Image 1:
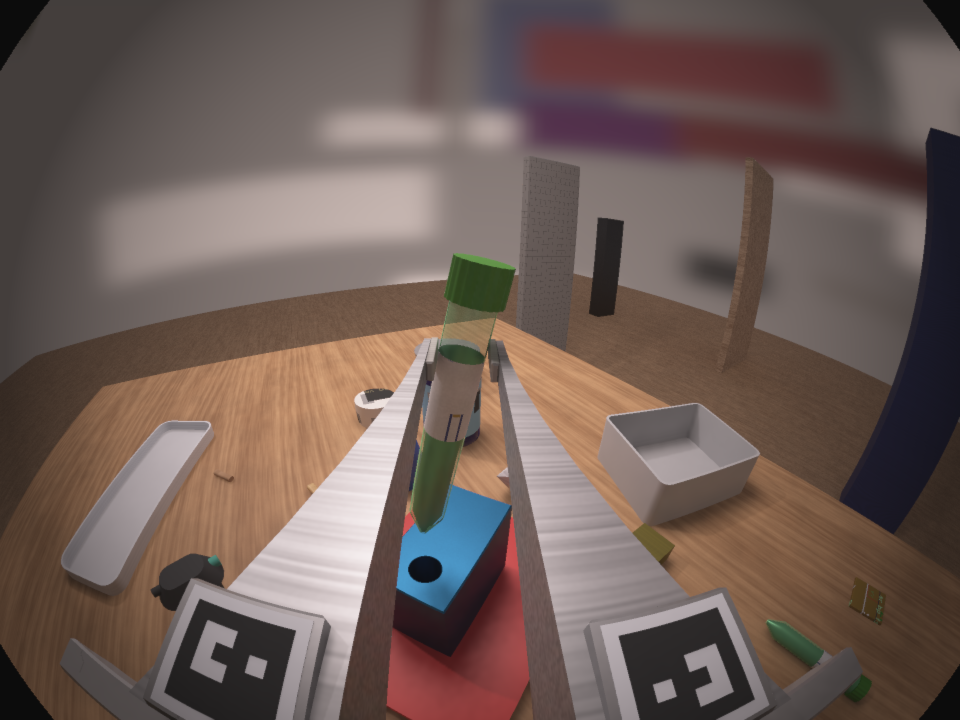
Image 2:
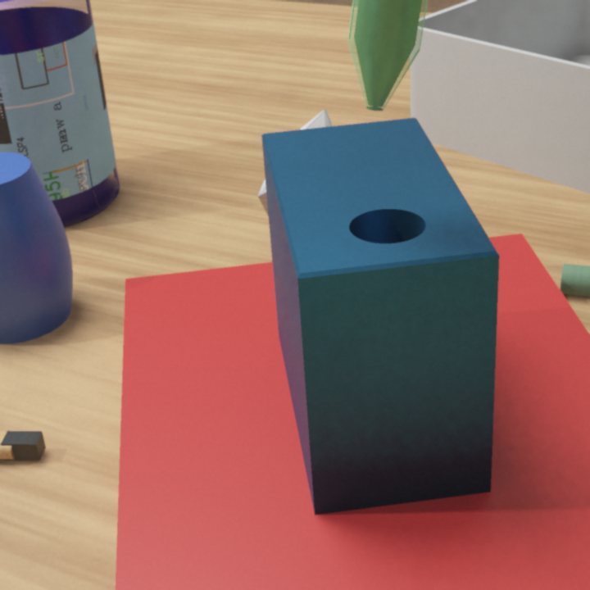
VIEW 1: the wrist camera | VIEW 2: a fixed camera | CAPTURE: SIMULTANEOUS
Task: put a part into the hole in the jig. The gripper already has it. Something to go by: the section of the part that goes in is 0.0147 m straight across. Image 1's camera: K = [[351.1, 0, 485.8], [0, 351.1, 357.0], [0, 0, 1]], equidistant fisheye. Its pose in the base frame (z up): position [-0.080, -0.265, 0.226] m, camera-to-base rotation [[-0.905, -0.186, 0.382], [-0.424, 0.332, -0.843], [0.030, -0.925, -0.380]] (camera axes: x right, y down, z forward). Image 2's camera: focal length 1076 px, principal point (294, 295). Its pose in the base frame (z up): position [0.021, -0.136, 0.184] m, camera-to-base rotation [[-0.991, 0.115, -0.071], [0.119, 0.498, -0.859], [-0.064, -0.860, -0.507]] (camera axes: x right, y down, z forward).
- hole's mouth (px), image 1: (425, 569)
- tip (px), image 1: (423, 530)
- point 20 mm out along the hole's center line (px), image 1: (421, 545)
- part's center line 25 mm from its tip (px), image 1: (431, 492)
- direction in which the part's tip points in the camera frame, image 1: [-0.24, 0.90, 0.36]
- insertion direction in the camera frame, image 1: [-0.03, 0.92, 0.38]
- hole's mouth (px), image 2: (387, 225)
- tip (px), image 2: (374, 108)
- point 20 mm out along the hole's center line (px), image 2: (385, 139)
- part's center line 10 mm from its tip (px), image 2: (381, 60)
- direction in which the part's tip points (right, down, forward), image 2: [-0.11, 0.91, 0.40]
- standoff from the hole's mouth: 25.2 mm
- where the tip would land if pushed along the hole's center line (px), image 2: (377, 217)
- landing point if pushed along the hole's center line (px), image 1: (427, 561)
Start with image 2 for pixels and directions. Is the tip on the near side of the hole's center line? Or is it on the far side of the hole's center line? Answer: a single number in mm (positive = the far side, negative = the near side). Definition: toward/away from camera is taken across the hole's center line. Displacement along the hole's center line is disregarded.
4.1
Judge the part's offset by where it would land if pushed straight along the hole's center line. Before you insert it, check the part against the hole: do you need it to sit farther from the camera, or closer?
Closer
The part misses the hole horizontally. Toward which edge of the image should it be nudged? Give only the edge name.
right
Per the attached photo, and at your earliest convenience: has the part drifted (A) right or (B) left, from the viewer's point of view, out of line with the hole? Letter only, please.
B
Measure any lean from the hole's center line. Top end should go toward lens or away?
toward
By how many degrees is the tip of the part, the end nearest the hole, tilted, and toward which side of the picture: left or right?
10° to the left
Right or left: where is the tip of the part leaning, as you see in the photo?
left
